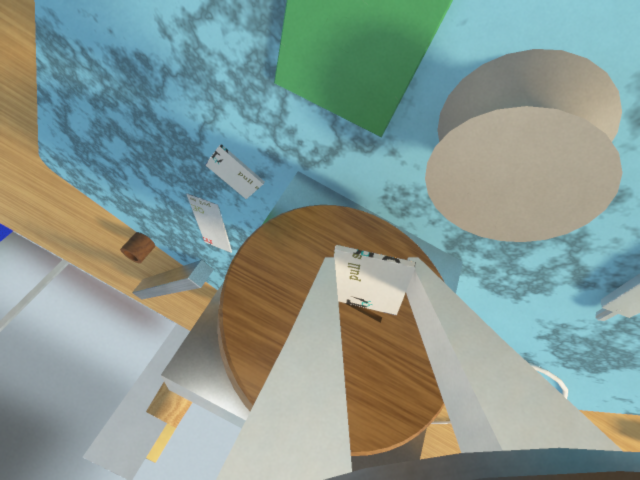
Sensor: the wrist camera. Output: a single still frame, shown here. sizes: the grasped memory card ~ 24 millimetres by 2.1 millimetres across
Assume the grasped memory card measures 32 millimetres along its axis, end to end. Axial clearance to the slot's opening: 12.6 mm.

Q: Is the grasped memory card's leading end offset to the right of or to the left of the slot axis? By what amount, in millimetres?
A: left, 1.6 mm
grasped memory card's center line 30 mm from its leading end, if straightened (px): [403, 272]
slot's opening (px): [355, 305]
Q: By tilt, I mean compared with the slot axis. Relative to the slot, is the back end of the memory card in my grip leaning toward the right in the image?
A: No
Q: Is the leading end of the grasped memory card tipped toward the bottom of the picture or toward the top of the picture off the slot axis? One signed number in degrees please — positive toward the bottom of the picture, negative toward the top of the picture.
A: +7
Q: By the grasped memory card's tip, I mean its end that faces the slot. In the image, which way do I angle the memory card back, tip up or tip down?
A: Tip up
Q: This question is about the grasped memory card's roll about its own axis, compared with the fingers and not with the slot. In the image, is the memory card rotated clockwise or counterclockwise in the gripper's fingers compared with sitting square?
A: clockwise
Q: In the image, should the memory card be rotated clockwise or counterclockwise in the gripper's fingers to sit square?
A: counterclockwise
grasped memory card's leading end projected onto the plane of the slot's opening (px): [351, 315]
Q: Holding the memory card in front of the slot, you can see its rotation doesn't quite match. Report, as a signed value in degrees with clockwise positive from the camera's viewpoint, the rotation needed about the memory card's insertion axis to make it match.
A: +8 degrees
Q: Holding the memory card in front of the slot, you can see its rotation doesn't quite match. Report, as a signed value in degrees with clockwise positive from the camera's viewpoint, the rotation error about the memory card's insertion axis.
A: -8 degrees
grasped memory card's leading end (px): [364, 305]
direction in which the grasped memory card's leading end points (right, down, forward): [0.00, 0.60, 0.80]
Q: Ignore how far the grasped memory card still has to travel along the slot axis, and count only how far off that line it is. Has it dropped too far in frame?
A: Yes
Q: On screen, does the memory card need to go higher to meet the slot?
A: Yes
